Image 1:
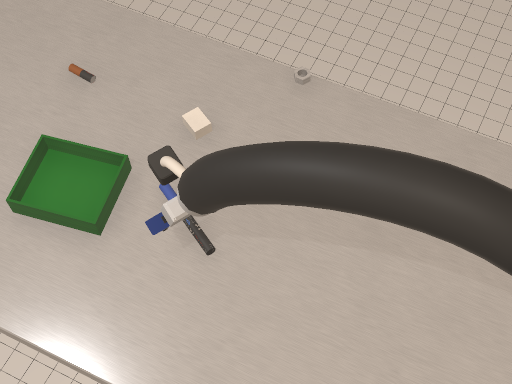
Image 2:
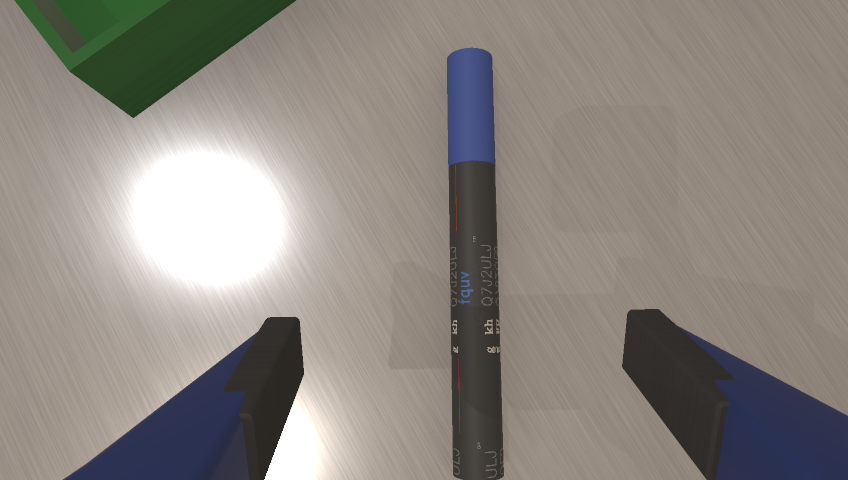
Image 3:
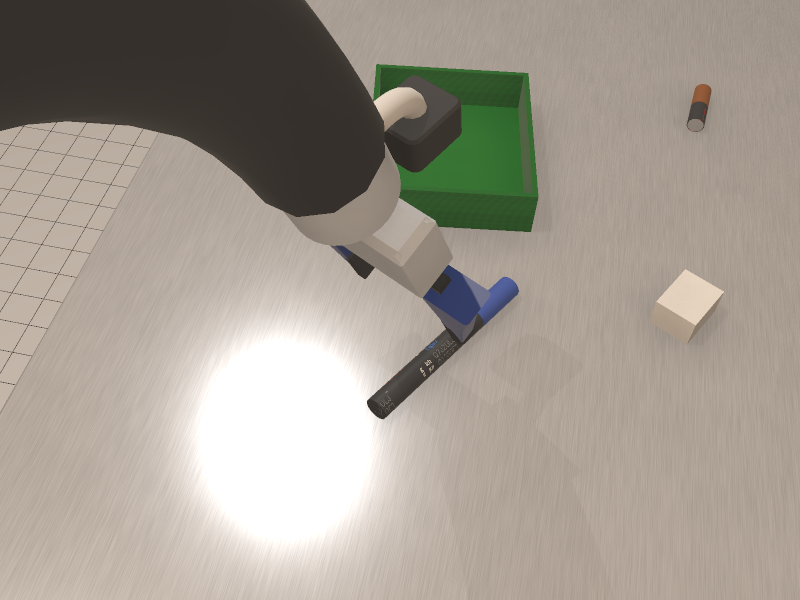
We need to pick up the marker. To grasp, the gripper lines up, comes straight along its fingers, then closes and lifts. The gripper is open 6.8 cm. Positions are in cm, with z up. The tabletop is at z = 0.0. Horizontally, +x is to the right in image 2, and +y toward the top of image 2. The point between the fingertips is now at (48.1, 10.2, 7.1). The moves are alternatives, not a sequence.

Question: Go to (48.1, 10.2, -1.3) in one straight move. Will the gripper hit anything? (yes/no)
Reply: yes

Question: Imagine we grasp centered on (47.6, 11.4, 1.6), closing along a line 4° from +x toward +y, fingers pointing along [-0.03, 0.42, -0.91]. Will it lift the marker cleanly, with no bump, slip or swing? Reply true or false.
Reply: false

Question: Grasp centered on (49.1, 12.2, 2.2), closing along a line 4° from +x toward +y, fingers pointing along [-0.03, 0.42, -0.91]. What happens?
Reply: The fingers miss it, and close on air.

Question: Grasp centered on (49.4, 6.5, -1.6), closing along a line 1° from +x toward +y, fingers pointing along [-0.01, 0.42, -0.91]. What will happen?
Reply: A finger hits the table on the way in.

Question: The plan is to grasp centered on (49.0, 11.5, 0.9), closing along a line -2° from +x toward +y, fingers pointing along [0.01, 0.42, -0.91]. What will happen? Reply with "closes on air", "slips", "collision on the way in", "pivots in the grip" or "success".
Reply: success

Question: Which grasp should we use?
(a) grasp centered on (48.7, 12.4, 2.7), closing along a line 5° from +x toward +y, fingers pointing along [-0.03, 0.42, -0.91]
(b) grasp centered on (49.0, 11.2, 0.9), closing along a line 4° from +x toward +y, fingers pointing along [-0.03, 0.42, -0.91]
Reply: (b)
